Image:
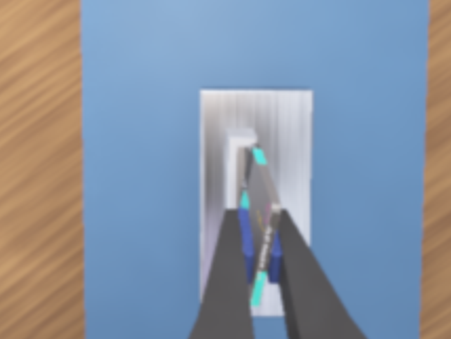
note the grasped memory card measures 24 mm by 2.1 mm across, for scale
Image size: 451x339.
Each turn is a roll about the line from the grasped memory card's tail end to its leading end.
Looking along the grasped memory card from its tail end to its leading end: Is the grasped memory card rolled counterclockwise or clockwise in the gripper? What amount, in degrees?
9.4° clockwise

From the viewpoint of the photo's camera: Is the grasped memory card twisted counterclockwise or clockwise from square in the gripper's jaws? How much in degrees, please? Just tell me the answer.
9.4° clockwise

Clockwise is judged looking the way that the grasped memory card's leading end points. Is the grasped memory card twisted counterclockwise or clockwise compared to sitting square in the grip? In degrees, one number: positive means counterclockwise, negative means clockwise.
-9.4

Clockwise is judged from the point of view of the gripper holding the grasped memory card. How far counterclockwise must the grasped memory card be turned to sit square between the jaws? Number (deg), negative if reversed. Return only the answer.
9.4
